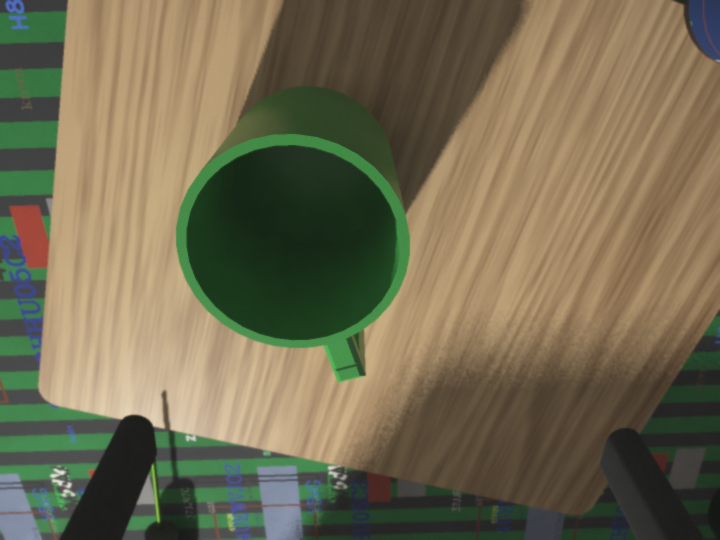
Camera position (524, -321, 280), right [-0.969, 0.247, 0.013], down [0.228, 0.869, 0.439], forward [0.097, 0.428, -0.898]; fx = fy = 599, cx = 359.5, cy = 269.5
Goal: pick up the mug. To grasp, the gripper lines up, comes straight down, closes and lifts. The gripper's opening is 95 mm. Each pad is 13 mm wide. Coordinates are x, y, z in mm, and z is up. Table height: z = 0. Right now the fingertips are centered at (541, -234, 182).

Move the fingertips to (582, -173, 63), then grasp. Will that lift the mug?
No.

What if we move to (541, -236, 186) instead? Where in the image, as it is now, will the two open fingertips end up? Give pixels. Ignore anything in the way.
(145, 441) and (608, 453)

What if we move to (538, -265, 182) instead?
(104, 311) and (604, 327)

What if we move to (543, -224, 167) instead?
(178, 429) and (571, 439)
